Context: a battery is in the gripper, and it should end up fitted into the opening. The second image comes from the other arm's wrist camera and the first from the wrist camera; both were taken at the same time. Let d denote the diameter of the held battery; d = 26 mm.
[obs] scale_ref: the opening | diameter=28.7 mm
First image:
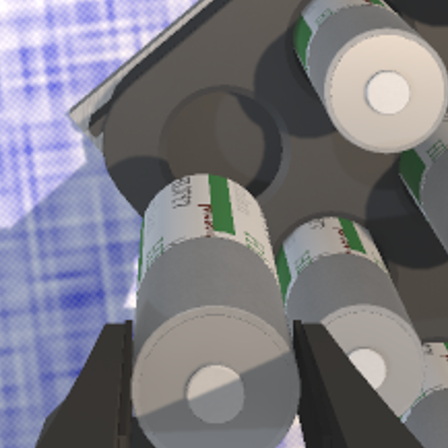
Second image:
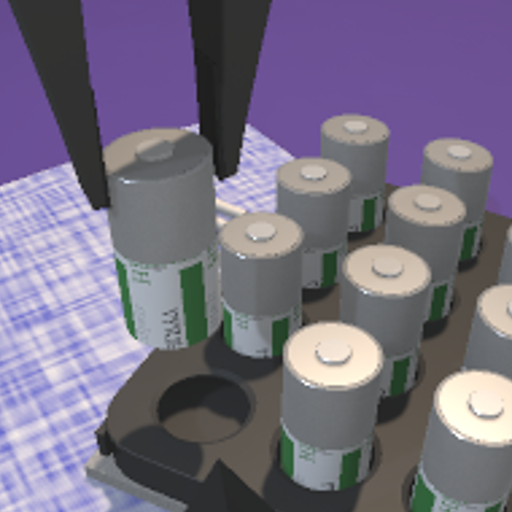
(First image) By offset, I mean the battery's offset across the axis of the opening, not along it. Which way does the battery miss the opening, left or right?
left

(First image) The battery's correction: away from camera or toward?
Toward the camera.
